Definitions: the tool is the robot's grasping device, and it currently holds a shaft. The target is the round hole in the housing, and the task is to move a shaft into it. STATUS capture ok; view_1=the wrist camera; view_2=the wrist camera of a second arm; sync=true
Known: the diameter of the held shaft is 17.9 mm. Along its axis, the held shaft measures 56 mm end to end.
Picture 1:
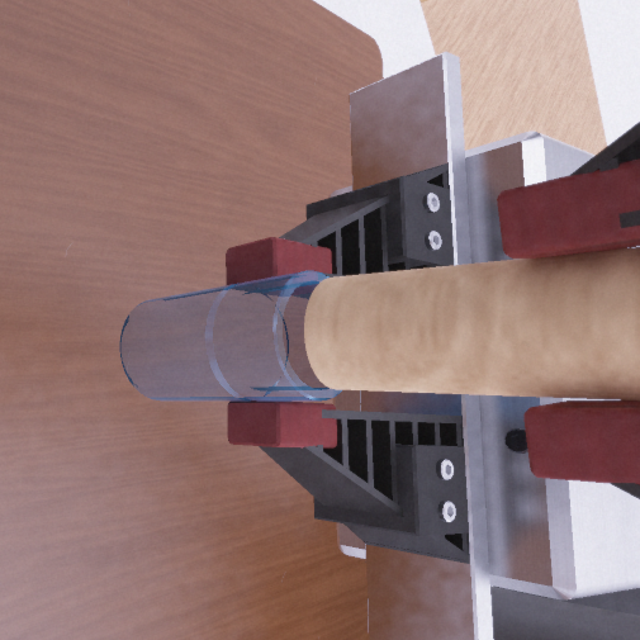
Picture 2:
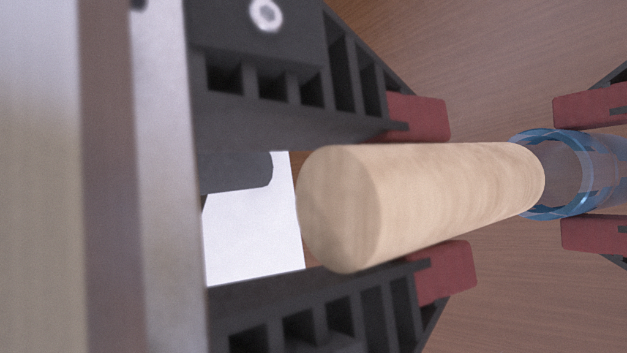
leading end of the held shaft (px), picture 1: (335, 333)
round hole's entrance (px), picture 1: (319, 335)
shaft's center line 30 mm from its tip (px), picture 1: (572, 326)
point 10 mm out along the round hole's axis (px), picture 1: (375, 329)
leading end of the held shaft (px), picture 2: (502, 178)
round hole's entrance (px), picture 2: (535, 174)
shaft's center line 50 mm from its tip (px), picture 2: (359, 204)
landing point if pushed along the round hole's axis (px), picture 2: (515, 178)
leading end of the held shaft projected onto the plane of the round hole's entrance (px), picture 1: (301, 336)
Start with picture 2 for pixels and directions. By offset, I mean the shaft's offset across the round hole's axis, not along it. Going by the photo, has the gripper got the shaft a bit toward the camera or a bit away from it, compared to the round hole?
A bit away from the camera, 4.7 mm.
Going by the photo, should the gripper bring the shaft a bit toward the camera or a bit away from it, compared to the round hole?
A bit toward the camera, 4.7 mm.
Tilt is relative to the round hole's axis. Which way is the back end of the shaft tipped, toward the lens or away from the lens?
Toward the lens
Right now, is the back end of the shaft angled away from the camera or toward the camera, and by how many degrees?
Toward the camera, 6 degrees
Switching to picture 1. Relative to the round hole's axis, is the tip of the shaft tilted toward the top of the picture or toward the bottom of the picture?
up
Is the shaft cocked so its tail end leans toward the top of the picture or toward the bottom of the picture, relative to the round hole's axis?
down
